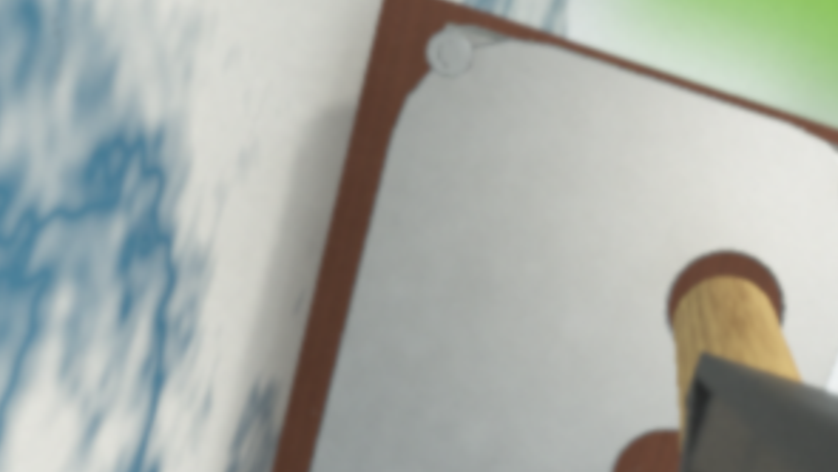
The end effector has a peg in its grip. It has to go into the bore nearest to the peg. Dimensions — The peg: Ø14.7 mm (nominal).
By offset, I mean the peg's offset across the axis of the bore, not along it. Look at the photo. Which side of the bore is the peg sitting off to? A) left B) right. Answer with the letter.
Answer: A
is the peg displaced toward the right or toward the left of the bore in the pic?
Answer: toward the left
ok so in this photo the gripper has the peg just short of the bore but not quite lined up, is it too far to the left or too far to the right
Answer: too far to the left
